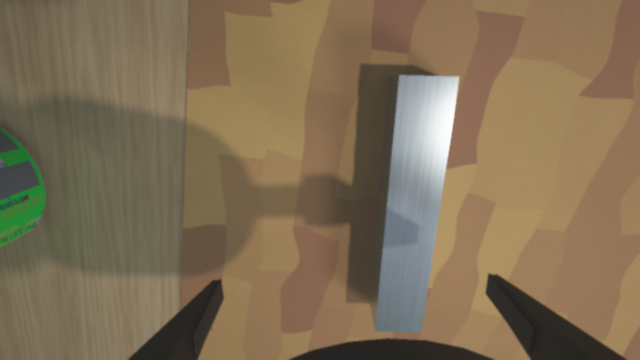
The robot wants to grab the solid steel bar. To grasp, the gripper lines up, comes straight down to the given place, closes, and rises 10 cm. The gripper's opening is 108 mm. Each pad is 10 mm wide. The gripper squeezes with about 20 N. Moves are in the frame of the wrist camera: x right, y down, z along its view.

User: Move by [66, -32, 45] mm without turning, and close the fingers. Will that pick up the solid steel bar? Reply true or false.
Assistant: true

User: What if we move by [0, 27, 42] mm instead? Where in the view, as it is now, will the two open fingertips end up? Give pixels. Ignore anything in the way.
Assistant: [245, 313] and [447, 310]

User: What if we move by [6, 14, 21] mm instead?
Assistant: [247, 302] and [476, 298]

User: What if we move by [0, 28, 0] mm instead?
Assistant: [222, 355] and [486, 351]

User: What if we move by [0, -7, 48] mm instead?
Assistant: [248, 247] and [442, 242]

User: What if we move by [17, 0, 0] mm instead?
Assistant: [264, 288] and [528, 283]

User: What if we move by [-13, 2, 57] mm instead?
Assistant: [229, 259] and [414, 255]

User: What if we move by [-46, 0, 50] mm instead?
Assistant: [167, 259] and [359, 255]
